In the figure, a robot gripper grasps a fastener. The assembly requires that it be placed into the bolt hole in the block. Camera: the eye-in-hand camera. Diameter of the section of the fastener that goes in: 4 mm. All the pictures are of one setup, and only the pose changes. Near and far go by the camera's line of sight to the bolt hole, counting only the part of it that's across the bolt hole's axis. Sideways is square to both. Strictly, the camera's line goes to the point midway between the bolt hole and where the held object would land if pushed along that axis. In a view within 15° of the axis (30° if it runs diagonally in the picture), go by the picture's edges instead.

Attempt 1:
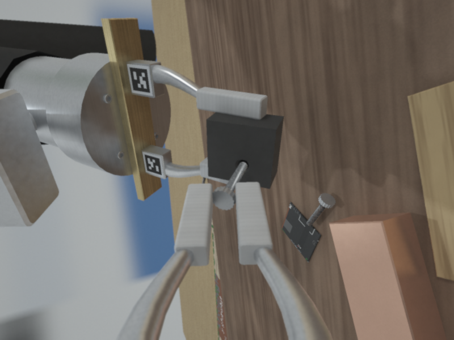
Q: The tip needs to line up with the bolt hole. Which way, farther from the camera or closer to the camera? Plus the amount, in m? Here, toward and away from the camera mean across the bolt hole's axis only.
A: 0.0025 m farther
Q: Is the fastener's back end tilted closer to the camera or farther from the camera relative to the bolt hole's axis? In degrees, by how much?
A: 3° farther
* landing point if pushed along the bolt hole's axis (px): [245, 162]

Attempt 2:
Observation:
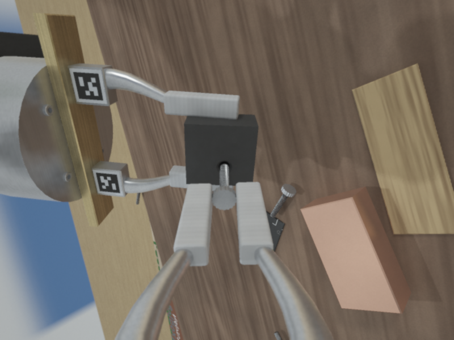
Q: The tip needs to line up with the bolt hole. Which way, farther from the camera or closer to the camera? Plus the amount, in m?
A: 0.0000 m
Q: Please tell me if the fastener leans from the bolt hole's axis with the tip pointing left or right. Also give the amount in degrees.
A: 0°
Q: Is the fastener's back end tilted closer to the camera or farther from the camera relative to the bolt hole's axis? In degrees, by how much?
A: 0°
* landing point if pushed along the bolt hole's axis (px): [224, 167]

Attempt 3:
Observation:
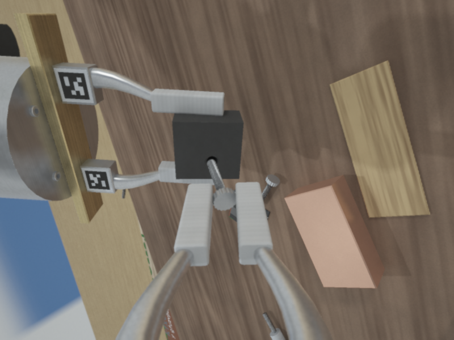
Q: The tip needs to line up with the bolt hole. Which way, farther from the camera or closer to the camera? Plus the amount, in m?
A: 0.0038 m farther
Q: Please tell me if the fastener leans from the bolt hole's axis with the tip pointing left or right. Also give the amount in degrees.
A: 10° left
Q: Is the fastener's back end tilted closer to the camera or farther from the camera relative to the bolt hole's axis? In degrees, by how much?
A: 6° farther
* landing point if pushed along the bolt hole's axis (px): [210, 155]

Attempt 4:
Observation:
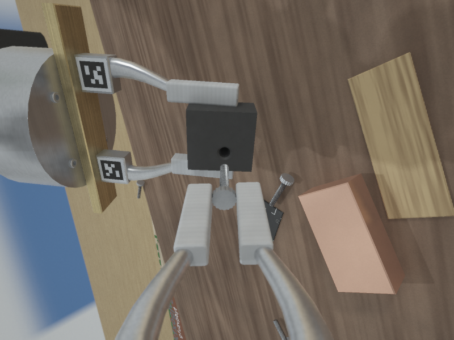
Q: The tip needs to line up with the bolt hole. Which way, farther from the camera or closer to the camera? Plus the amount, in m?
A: 0.0038 m closer
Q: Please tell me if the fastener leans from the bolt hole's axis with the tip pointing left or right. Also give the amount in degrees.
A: 0°
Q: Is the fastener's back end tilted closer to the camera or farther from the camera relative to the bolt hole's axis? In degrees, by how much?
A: 0°
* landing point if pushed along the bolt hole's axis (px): [224, 160]

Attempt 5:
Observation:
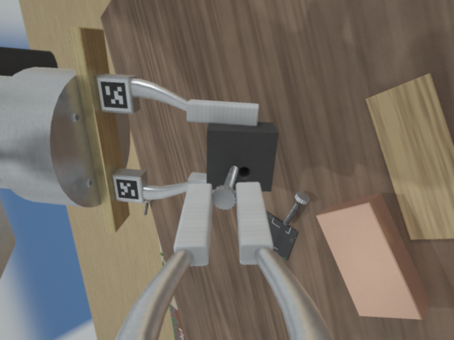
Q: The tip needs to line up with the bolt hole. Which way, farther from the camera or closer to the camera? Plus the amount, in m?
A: 0.0034 m farther
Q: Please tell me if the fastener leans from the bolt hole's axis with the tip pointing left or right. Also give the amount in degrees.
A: 10° right
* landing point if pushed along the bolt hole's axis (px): [234, 167]

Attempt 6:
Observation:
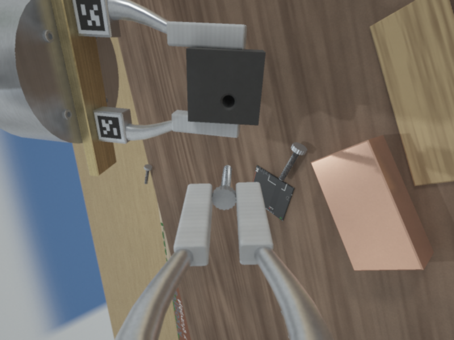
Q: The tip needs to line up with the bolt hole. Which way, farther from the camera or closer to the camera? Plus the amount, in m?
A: 0.0293 m closer
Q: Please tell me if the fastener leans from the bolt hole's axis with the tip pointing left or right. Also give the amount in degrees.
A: 0°
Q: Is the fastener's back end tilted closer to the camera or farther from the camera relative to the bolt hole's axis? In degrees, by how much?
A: 0°
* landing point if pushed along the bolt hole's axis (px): [228, 162]

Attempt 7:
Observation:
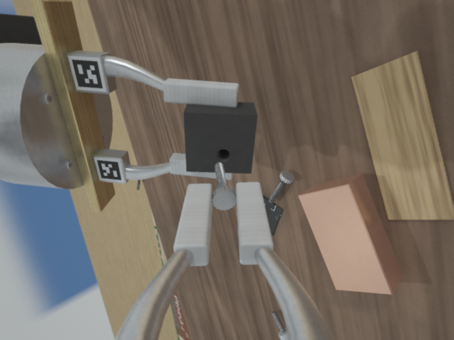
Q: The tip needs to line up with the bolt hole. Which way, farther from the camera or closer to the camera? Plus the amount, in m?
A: 0.0028 m closer
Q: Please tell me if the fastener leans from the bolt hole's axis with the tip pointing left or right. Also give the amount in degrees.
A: 6° left
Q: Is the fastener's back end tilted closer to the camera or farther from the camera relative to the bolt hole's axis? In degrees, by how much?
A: 1° closer
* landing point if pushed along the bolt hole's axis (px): [219, 160]

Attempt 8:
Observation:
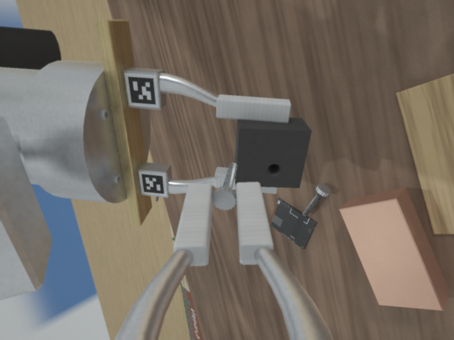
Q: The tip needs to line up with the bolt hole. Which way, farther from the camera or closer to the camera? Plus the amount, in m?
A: 0.0077 m farther
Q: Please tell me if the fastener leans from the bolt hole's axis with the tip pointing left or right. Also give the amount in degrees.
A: 9° right
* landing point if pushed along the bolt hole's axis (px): [233, 163]
